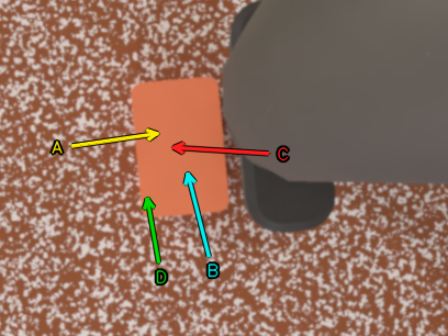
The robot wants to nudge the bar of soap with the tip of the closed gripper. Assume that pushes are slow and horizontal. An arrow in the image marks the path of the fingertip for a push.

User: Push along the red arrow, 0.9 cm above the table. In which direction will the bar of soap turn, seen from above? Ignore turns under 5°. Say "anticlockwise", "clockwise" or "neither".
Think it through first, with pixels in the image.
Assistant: The push goes from [267, 153] to [173, 147].
In the image, it goes mostly left.
The center of mass is at [180, 148].
The push's line passes through the center of mass.
Pushing left, through the center of mass, slides it with almost no turn.
Answer: neither
